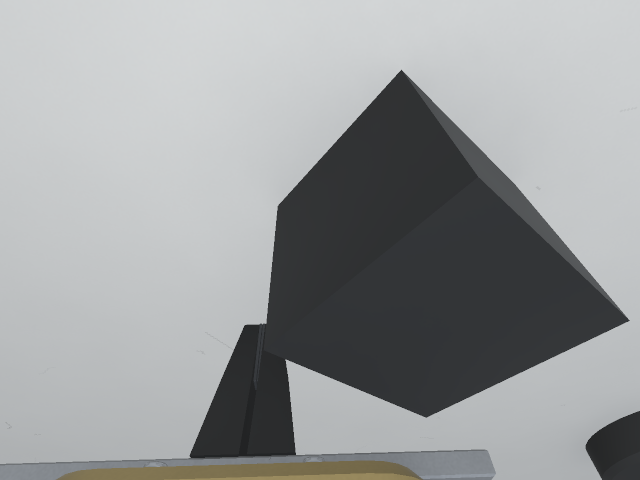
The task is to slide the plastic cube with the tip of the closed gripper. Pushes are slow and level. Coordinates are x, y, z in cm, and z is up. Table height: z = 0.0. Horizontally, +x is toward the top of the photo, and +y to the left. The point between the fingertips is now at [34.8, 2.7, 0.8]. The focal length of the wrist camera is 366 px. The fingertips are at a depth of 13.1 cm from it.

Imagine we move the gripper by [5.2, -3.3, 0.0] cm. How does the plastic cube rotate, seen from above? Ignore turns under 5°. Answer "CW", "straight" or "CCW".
CW
